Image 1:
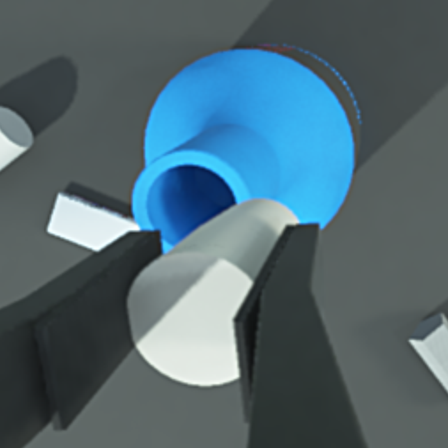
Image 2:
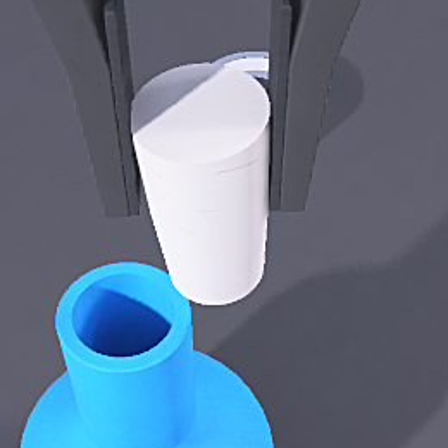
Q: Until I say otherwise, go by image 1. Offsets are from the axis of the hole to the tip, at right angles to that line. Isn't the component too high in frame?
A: No

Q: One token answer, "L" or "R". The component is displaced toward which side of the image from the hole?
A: R

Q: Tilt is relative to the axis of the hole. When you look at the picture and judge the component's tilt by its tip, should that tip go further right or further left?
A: The tip should go further left.

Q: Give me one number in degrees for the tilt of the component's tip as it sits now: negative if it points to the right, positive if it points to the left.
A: -3.5°

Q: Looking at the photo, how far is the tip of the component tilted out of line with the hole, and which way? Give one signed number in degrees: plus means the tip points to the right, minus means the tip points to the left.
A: 3.5°
